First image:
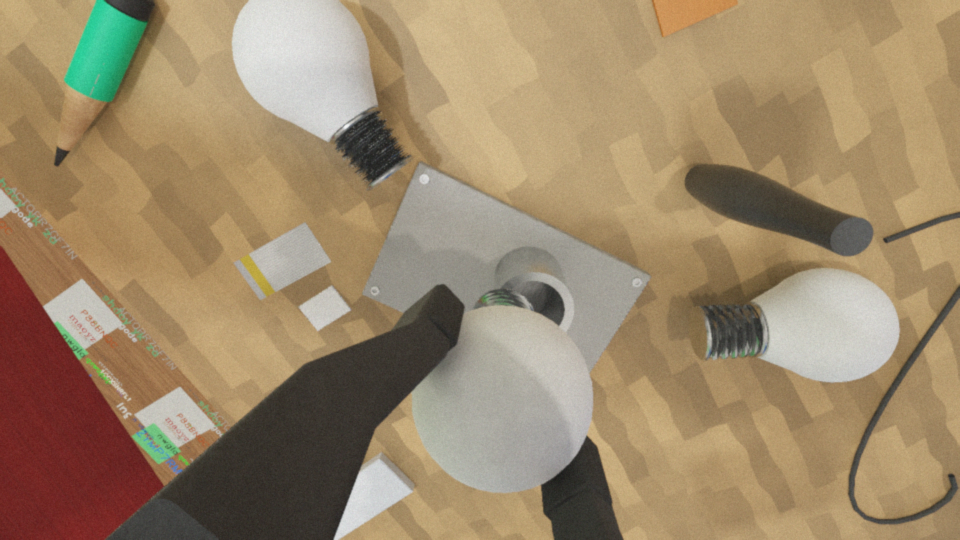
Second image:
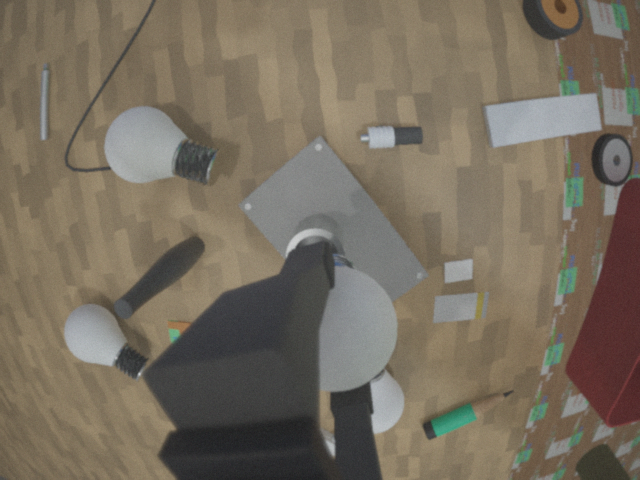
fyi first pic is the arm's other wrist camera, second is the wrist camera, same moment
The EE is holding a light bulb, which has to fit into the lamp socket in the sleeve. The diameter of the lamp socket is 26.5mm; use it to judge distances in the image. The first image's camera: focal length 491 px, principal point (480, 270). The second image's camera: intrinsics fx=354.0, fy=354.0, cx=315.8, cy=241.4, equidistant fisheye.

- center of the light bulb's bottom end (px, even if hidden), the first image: (502, 316)
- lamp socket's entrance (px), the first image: (533, 310)
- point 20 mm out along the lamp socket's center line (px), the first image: (536, 331)
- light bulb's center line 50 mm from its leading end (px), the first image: (501, 381)
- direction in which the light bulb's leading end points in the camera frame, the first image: [0.05, -0.30, 0.95]
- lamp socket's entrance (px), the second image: (315, 257)
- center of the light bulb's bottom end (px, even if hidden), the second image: (334, 274)
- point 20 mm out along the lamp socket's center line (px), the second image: (313, 269)
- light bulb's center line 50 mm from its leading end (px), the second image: (334, 320)
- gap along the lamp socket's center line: 10.0 mm
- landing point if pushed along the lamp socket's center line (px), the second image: (334, 268)
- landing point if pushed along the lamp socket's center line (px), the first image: (502, 307)
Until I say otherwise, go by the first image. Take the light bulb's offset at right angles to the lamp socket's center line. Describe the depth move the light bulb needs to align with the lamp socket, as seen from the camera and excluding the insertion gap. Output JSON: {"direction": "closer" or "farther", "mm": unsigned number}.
{"direction": "farther", "mm": 2.6}
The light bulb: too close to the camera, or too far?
Too close
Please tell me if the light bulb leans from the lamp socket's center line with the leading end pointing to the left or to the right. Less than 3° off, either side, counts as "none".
none
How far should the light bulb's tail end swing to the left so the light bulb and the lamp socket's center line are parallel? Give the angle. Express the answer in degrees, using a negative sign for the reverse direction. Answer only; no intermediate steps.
0
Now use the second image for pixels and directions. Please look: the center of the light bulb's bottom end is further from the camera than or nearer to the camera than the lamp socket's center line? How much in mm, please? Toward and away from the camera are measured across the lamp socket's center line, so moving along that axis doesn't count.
further, 5.8 mm
